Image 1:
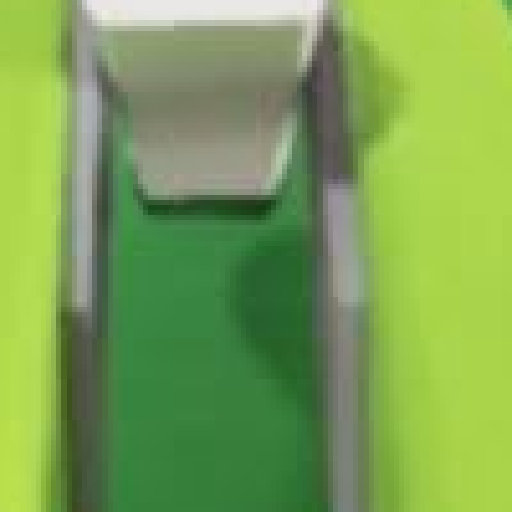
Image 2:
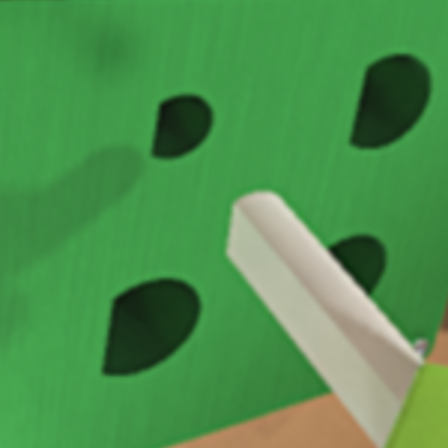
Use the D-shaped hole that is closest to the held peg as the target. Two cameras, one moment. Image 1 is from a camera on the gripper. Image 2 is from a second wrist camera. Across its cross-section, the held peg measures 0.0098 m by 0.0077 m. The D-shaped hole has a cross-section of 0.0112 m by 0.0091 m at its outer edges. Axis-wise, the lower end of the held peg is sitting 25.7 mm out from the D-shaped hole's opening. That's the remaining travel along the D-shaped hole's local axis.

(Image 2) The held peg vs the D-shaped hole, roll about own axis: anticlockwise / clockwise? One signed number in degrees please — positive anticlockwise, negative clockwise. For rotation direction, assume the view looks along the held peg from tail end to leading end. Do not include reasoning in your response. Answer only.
2
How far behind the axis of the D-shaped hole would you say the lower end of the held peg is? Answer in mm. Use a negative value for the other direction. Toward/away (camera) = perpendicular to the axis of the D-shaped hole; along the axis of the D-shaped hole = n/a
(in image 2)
-0.6
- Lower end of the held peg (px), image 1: (208, 151)
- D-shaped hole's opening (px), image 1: (208, 170)
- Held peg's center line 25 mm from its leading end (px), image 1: (207, 109)
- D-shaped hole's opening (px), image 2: (177, 127)
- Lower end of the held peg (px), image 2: (250, 223)
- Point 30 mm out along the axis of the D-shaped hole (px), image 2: (272, 240)
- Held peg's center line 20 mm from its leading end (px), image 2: (326, 315)
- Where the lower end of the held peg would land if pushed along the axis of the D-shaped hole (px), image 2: (171, 128)
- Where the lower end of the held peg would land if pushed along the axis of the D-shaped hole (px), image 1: (209, 184)
